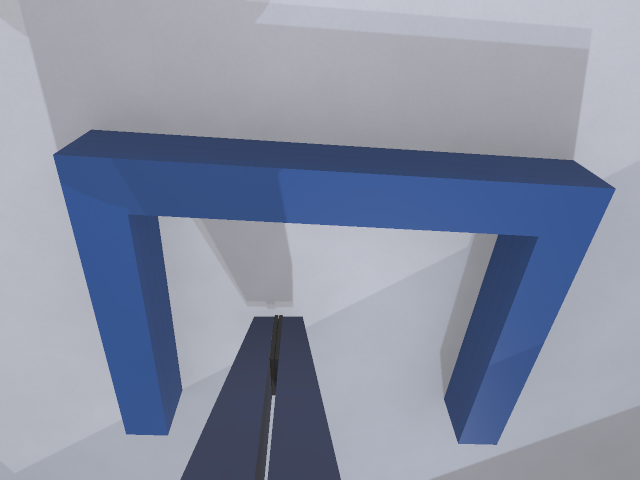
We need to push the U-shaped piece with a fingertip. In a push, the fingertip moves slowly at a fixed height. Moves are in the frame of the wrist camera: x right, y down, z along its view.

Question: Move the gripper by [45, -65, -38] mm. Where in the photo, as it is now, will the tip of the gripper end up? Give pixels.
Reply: [445, 107]

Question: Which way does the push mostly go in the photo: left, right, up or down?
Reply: up

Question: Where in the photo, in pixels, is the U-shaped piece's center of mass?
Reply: [329, 273]

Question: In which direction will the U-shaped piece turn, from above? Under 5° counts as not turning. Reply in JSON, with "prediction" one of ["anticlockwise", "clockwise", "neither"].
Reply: {"prediction": "neither"}

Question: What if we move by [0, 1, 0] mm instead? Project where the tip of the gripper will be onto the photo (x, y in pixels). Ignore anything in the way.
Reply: [279, 336]

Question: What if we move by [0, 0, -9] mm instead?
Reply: [276, 339]

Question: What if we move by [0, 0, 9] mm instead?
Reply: [281, 327]

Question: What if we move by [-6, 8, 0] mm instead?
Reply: [260, 355]

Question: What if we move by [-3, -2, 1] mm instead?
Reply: [271, 327]

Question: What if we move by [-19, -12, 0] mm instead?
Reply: [223, 298]
